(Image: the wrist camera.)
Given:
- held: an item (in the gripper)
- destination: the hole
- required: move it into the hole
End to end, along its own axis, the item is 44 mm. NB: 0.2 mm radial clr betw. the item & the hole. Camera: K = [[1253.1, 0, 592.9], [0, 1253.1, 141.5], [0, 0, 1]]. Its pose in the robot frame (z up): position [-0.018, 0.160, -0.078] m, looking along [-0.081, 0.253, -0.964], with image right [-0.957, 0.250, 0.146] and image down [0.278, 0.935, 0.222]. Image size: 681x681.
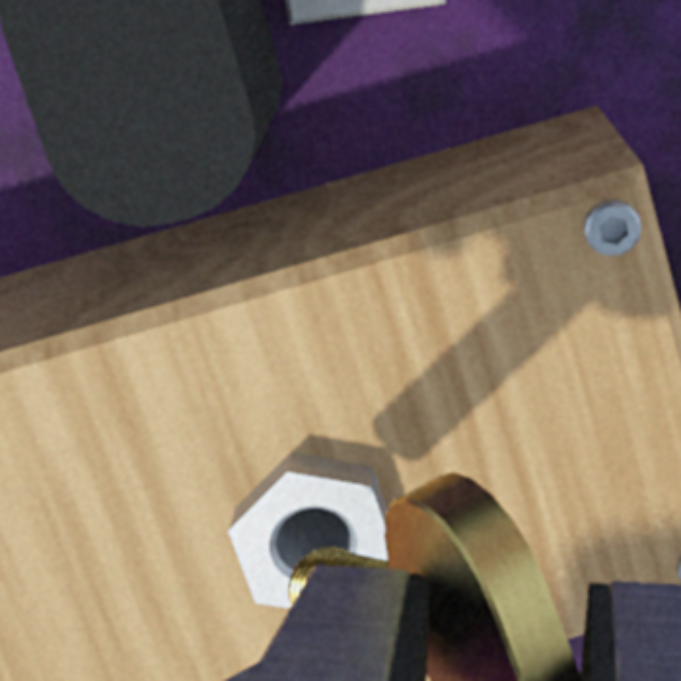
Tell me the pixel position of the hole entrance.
(313, 545)

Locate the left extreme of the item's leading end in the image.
(287, 586)

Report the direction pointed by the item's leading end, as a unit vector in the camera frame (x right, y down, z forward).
[-0.55, 0.18, 0.82]

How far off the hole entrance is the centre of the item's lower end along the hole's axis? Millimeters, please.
12 mm

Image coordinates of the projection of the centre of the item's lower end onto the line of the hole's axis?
(305, 607)

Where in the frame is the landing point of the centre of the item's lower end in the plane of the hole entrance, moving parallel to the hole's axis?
(329, 525)

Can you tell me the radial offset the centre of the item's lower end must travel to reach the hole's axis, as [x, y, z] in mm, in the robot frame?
[2.4, 1.7, 0.0]

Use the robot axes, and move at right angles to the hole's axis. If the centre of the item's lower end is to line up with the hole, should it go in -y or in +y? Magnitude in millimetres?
+y, 2 mm

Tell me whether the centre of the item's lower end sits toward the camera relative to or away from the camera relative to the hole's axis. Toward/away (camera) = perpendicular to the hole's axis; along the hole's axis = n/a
toward

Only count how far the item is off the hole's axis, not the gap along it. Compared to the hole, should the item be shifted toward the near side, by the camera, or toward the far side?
Toward the far side, 3 mm.

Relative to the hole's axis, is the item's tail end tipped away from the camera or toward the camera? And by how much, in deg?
toward, 27°

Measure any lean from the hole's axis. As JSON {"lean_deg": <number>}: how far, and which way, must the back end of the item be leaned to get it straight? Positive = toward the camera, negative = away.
{"lean_deg": -27}

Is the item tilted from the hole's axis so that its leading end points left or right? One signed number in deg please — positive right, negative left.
-22

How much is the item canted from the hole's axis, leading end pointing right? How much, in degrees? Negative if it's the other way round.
-22

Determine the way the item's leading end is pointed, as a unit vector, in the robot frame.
[0.51, 0.24, -0.83]

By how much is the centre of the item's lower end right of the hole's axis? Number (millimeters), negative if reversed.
+2

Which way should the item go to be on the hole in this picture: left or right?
left

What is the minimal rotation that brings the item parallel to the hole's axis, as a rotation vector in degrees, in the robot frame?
[-15, 31, 0]

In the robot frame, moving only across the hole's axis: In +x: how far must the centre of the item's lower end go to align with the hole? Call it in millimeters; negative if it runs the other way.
+2
